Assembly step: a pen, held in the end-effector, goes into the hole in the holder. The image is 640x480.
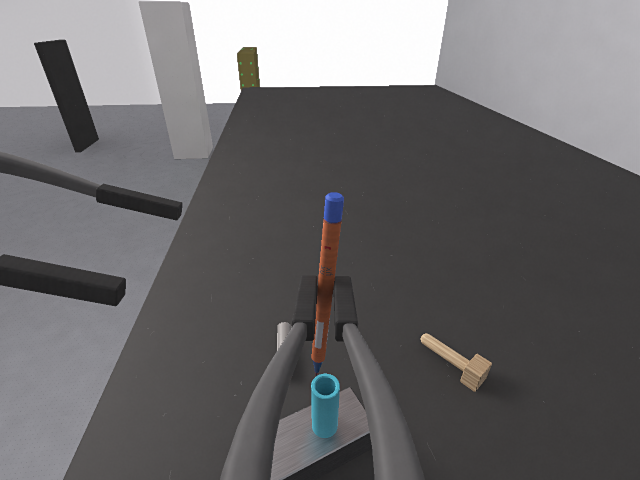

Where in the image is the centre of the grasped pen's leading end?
[316, 376]

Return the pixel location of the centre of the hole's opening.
[325, 385]

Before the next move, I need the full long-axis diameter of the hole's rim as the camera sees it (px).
20 px

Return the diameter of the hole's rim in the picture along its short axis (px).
18 px

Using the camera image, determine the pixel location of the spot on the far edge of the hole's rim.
[325, 376]

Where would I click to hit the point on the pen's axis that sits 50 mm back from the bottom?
[323, 309]

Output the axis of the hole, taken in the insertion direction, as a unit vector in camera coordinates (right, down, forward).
[0.00, 0.84, 0.54]

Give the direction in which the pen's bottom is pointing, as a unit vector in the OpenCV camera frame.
[-0.07, 0.84, 0.54]

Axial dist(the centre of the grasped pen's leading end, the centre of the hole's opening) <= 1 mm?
No

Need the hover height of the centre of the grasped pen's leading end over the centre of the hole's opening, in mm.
8.3 mm

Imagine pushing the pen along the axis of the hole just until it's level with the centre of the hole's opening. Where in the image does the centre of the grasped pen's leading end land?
[316, 385]

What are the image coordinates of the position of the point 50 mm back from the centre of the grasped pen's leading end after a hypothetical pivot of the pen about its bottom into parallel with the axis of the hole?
[316, 309]

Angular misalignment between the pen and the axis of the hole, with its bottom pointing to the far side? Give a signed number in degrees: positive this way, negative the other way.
0

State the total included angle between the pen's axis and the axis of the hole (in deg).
4 degrees
